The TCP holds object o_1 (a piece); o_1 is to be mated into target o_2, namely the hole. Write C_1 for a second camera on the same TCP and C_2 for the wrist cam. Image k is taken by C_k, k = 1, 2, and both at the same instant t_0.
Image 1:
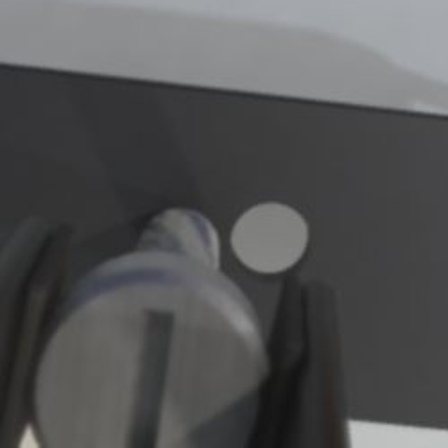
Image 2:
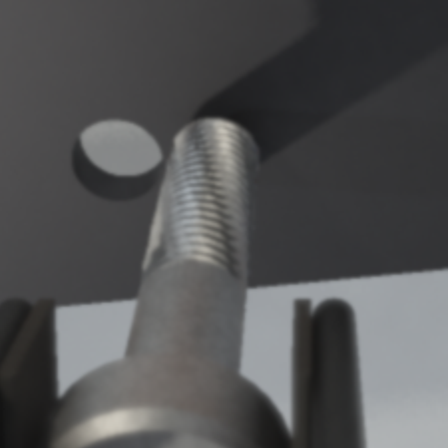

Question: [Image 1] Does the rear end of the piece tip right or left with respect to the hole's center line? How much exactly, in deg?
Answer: 0°

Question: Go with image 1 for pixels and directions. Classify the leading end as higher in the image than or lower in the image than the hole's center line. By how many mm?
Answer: 0.5 mm higher

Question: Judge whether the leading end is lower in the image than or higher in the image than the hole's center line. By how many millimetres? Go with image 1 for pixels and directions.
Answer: 0.5 mm higher
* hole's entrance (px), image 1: (270, 243)
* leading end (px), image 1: (179, 245)
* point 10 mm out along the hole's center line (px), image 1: (273, 257)
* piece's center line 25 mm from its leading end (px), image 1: (171, 284)
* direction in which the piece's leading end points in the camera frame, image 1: [-0.05, 0.00, 1.00]
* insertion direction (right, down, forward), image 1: [-0.05, 0.00, 1.00]
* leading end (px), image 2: (214, 155)
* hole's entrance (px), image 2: (116, 161)
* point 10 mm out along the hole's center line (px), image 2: (105, 197)
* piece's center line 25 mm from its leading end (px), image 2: (199, 256)
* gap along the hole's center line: 3.7 mm
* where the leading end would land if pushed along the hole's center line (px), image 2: (216, 143)
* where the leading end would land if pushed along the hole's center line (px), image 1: (180, 241)

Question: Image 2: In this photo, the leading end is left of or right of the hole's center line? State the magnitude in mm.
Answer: 12.7 mm right
